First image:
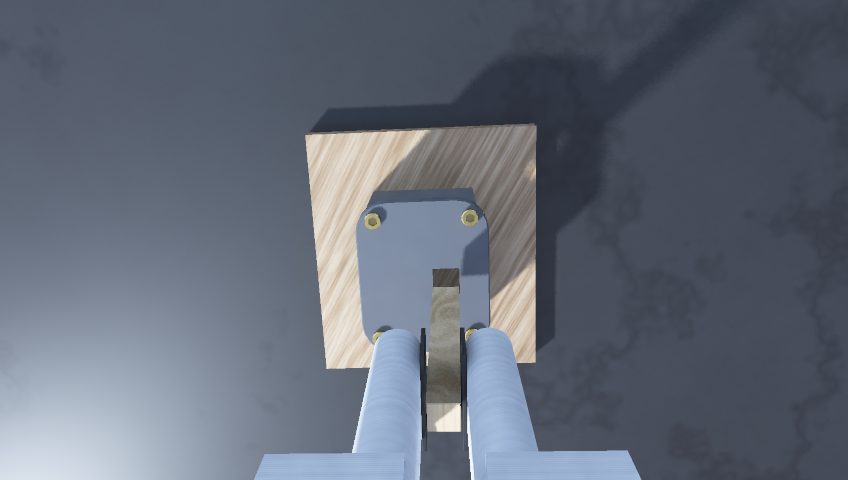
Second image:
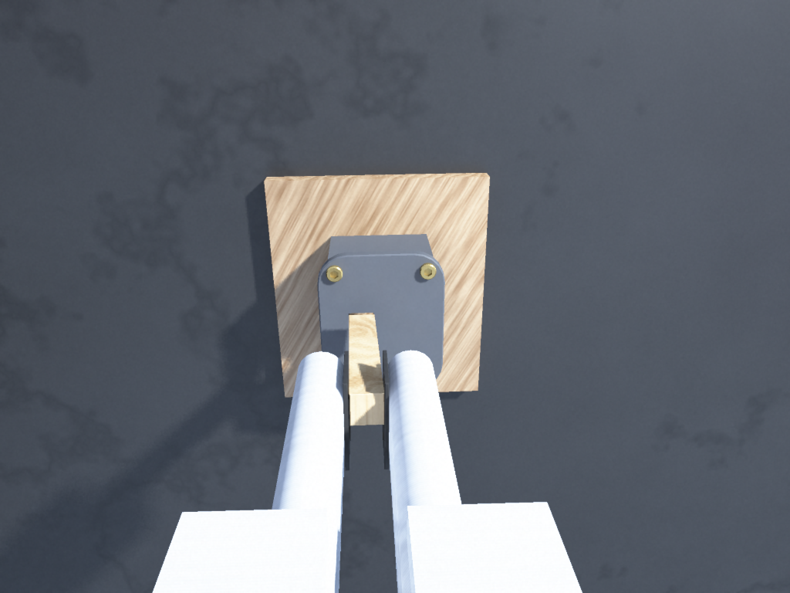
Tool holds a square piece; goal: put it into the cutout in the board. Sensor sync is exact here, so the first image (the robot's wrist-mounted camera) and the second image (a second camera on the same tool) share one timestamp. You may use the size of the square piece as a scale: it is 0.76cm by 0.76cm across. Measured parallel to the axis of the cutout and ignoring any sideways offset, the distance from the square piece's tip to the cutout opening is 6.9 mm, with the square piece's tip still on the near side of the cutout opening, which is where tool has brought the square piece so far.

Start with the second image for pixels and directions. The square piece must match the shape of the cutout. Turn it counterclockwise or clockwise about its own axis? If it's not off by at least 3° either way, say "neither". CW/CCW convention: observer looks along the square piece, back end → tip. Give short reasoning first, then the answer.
Across its tip, its midline runs from (349, 326) to (374, 326)
Matched to the cutout, that would run from (349, 327) to (374, 326)
So it's rolled about 1° clockwise
Answer: neither
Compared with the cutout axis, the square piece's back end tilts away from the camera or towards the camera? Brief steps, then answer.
If it were straight, the square piece would be seen about 27° from end-on
It's seen about 20° from end-on
Its back end leans 27 - 20 = 7° towards the camera, so its tip points away from the camera
Answer: towards
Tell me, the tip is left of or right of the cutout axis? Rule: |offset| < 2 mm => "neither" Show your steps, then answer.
Tip at (361, 326), cutout at (361, 324)
Gap along the axis ≈ 6.9 mm
Pushed straight in, it lands at (361, 316)
Its miss has a component of 0.8 px right
Scale that way ≈ 3.17 px/mm
Offset = 0.8 / 3.17 = 0.3 mm
Answer: neither
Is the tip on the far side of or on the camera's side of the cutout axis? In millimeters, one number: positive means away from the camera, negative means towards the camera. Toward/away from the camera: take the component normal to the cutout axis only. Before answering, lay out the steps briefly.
The second image: tip at (361, 326), cutout at (361, 324)
The first image: tip at (445, 298), cutout at (446, 281)
Let g be the gap along the axis, d the offset away from the second image's camera, and s the offset to the right in the second image
s ≈ 0.2 mm
In the second image it looks 0.6 mm out along the axis: 0.45 g + 0.89 d = 0.6
In the first image it looks 4.9 mm out along the axis: 0.34 g - 0.94 d - 0.03 s = 4.9
Solving: g = 6.8 mm, d = -2.8 mm
Answer: -2.8
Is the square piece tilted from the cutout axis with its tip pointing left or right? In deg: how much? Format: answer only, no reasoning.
1° left
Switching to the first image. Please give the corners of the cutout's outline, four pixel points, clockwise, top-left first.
(432, 269), (459, 268), (460, 293), (433, 294)
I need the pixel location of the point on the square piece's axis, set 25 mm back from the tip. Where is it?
(444, 344)
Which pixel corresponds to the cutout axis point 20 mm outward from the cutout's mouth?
(447, 306)
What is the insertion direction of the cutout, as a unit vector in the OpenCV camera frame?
[0.02, -0.28, 0.96]
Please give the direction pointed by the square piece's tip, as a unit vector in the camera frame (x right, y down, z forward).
[0.04, -0.40, 0.92]
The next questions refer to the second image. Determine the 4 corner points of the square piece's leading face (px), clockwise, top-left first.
(349, 314), (374, 314), (374, 338), (349, 338)
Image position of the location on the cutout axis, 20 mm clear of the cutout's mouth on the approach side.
(361, 355)
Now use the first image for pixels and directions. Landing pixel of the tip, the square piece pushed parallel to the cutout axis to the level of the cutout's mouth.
(445, 289)
